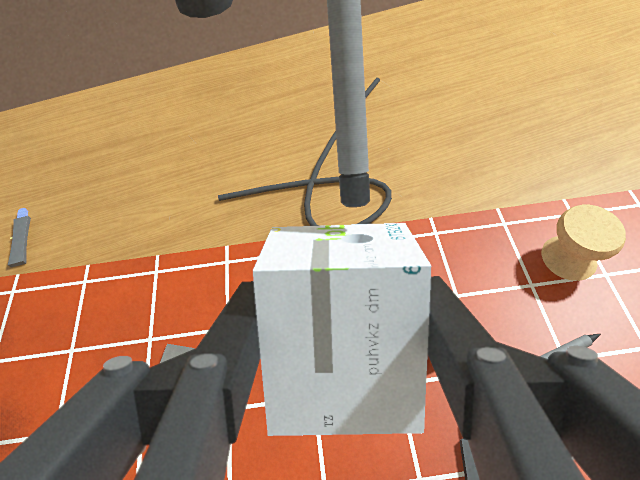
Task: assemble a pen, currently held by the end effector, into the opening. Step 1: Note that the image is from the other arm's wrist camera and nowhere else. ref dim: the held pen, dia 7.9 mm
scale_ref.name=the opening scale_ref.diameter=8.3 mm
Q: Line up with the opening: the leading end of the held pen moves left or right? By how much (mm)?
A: 0.4 mm right

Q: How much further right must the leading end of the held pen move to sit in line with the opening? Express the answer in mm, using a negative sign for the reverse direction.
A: 0.4

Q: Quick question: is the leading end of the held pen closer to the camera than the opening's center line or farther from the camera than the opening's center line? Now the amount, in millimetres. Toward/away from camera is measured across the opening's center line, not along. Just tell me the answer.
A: 6.1 mm farther

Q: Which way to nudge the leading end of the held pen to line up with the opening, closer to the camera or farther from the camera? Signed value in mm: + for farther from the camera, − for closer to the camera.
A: -6.1

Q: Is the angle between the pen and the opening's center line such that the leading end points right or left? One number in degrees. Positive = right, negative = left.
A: 3

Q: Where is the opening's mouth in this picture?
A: (357, 238)

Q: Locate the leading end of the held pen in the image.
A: (355, 204)

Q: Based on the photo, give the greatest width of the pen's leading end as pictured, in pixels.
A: 22

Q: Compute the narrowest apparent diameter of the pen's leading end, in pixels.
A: 5

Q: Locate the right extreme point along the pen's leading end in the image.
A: (366, 204)

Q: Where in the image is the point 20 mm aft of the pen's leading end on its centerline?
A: (351, 128)

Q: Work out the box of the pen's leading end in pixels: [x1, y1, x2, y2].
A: [344, 202, 366, 207]

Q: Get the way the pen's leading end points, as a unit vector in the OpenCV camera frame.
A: [0.08, 0.96, 0.29]

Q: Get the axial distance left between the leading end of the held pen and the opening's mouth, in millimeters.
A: 7.5

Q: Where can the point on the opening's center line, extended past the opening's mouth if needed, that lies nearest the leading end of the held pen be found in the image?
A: (357, 210)

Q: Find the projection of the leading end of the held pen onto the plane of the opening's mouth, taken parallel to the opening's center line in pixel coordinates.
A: (356, 231)

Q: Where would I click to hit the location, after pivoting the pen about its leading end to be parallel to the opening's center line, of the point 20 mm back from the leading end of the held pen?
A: (354, 128)
